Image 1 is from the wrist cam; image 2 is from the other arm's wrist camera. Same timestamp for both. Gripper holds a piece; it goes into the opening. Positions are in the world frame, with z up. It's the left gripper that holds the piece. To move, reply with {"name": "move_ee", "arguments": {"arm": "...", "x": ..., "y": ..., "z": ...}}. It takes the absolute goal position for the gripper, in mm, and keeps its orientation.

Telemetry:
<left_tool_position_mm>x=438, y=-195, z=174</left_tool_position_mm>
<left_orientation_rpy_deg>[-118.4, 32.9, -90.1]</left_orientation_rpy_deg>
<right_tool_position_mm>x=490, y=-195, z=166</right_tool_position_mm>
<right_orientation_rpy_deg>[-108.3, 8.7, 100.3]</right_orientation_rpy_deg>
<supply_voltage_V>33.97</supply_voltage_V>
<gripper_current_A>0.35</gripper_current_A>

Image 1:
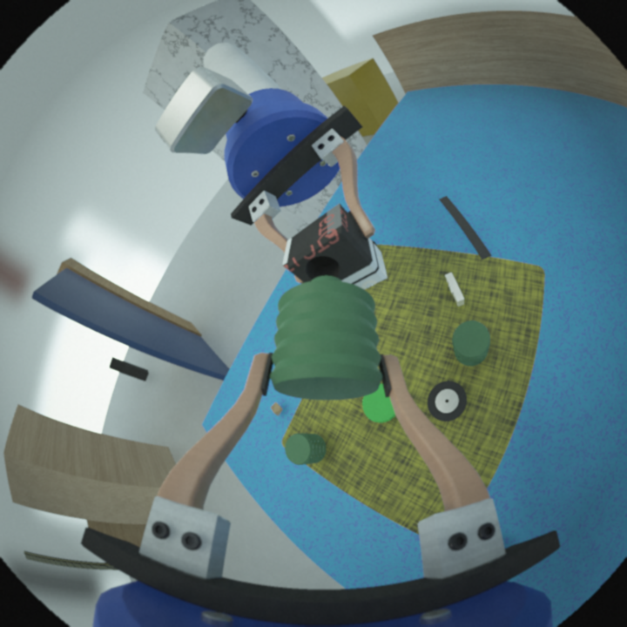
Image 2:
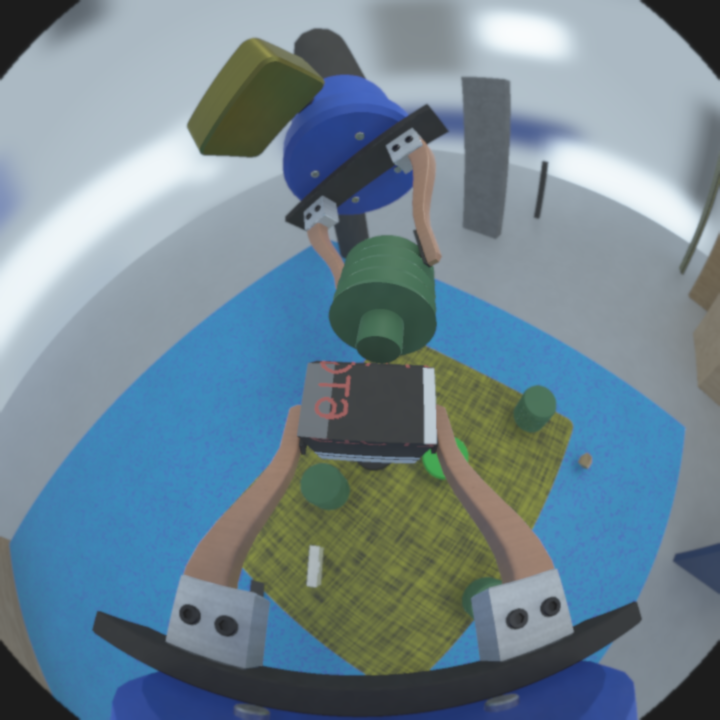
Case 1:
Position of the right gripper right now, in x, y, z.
x=490, y=-195, z=166
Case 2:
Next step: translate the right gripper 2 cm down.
{"name": "move_ee", "arguments": {"arm": "right", "x": 490, "y": -195, "z": 146}}
